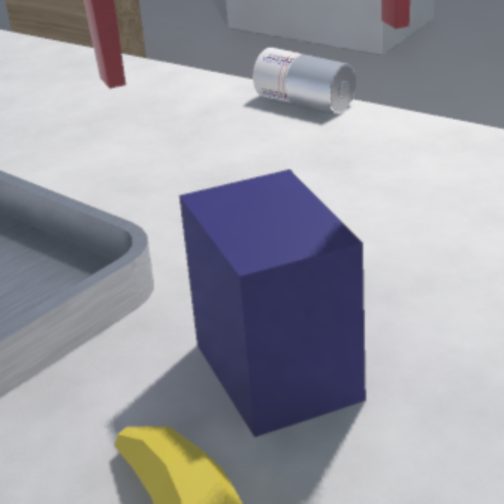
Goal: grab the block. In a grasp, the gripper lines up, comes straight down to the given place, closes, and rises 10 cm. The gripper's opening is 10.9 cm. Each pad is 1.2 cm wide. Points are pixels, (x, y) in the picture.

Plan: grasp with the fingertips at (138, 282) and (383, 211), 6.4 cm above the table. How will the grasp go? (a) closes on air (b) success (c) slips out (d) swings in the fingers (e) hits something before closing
b
